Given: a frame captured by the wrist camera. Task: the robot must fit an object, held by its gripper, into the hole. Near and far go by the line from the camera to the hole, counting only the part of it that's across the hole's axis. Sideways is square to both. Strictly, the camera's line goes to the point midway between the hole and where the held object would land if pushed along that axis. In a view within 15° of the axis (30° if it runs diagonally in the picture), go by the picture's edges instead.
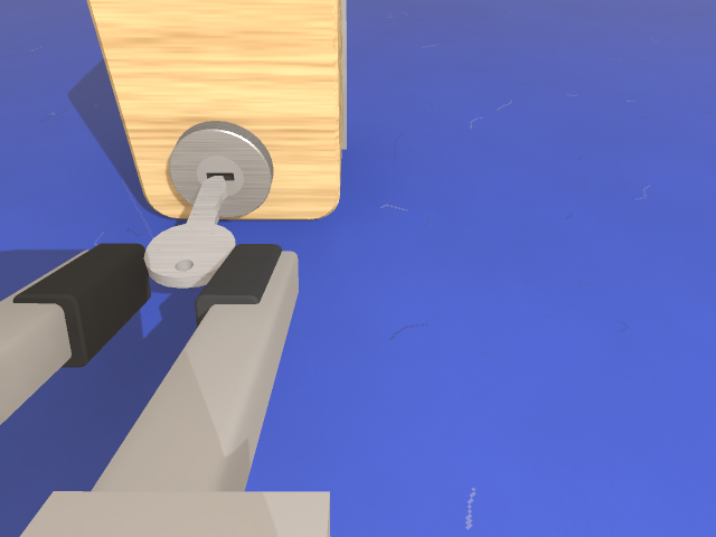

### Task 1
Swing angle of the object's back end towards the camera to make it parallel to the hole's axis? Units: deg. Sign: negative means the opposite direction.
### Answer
0
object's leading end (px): [219, 178]
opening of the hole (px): [220, 176]
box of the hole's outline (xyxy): [206, 172, 234, 180]
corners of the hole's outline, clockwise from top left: [206, 172], [233, 172], [234, 180], [207, 180]
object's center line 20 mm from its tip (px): [204, 219]
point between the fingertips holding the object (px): [192, 272]
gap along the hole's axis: 1.4 mm
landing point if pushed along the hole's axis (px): [220, 176]
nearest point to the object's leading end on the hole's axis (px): [219, 179]
